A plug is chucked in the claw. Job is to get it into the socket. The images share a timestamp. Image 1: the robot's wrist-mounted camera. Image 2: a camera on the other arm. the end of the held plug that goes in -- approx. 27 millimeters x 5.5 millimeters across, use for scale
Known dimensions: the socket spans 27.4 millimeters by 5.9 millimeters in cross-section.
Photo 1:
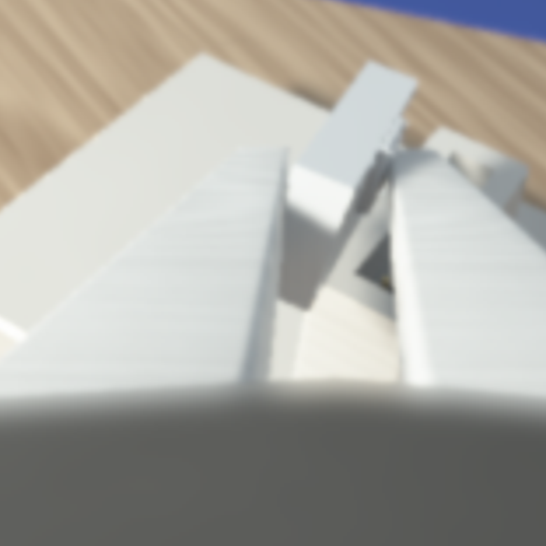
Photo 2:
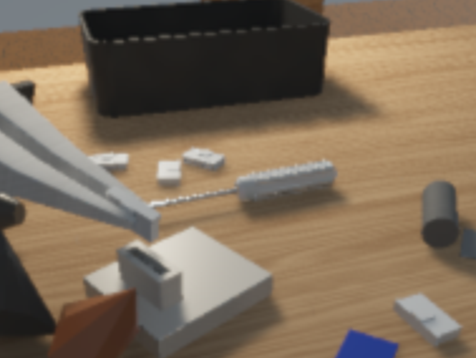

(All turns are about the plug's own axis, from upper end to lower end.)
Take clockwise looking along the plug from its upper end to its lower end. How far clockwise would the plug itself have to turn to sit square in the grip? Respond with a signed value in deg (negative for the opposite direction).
-16
